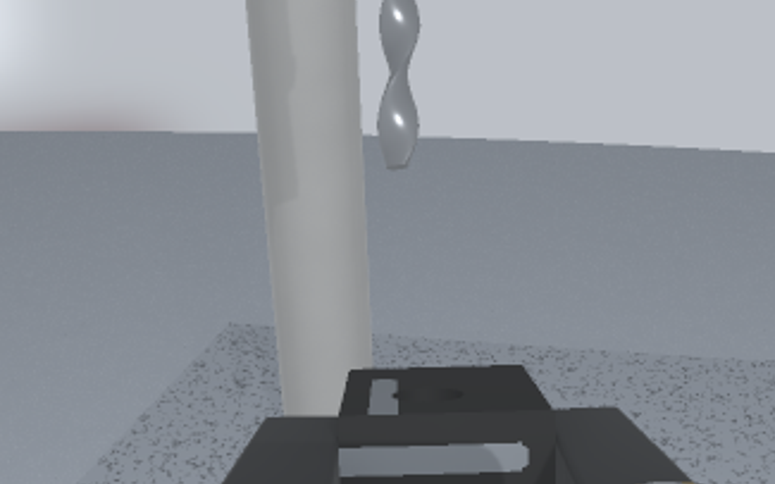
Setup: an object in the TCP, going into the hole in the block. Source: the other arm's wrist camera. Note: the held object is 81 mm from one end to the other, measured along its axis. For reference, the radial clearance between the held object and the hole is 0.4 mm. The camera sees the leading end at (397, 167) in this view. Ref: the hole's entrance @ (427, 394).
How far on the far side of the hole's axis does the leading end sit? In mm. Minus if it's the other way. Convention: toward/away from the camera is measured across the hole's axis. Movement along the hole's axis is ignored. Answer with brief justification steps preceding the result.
Leading end at (397, 167), hole at (427, 394)
Gap along the axis ≈ 26.3 mm
Pushed straight in, it lands at (401, 318)
Its miss has a component of 73.3 px farther from the camera
Scale that way ≈ 1.09 px/mm
Offset = 73.3 / 1.09 = 67.2 mm
Final answer: 67.2
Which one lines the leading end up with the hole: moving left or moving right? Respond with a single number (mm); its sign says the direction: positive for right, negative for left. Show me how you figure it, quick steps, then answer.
Leading end at (397, 167), hole at (427, 394)
Gap along the axis ≈ 26.3 mm
Pushed straight in, it lands at (401, 318)
Its miss has a component of 23.2 px left
Scale that way ≈ 7.0 px/mm
Offset = 23.2 / 7.0 = 3.3 mm
Final answer: 3.3
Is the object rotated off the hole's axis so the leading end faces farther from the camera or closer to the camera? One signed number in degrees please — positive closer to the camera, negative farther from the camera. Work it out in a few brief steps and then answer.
If it were straight, the object would be seen about 91° from end-on
It's seen about 98° from end-on
Its tail end leans 98 - 91 = 7° farther from the camera, so its leading end points closer to the camera
Final answer: 7
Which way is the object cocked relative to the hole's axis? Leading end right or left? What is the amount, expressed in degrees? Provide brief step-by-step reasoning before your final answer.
Leading end at (397, 167)
20 mm back along its center line: (399, 54)
If it were straight, that would be at (394, 52)
The difference has a component of 4.5 px right
At about 5.75 px/mm, that's 4.5 / 5.75 = 0.8 mm
Its tail end leans asin(0.8 / 20) = 2° that way, so its leading end points left
Final answer: Left, 2 degrees
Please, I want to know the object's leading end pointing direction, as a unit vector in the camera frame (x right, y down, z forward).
[-0.01, 1.00, -0.03]
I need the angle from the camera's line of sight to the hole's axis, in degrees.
79 degrees
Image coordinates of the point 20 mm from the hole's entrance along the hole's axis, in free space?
(423, 215)
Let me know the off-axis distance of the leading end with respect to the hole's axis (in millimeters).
67.4 mm
